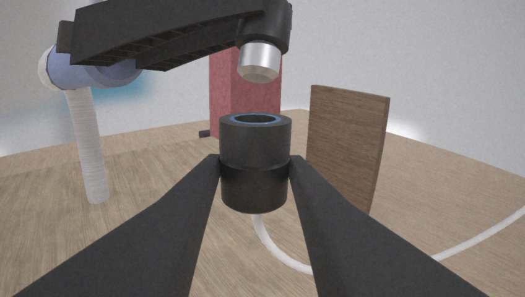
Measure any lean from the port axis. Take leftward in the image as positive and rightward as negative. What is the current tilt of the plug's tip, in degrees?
6.6°

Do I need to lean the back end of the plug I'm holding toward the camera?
Yes.

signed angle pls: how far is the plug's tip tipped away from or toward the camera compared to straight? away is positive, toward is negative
-20.9°
